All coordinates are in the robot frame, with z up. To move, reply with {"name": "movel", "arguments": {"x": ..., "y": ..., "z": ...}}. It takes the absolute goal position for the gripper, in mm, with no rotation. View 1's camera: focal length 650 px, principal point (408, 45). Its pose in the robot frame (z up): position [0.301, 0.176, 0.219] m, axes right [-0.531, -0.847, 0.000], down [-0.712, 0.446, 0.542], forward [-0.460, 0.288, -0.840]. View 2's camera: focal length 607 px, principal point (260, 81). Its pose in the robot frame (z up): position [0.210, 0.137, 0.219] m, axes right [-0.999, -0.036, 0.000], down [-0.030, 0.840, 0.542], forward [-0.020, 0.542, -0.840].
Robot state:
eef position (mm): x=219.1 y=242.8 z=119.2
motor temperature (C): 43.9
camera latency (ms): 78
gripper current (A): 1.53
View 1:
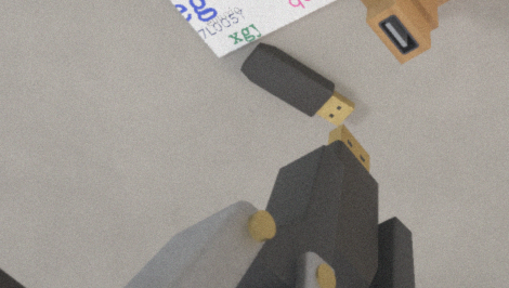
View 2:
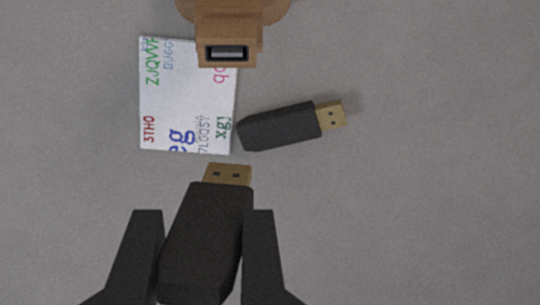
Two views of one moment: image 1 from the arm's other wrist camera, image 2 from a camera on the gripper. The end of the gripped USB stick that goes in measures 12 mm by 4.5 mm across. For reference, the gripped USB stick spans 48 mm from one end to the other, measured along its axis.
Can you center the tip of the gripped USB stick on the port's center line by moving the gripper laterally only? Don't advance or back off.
{"name": "movel", "arguments": {"x": 221.8, "y": 226.6, "z": 119.2}}
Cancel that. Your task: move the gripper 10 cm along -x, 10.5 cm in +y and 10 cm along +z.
{"name": "movel", "arguments": {"x": 119.1, "y": 347.8, "z": 219.2}}
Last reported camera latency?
78 ms
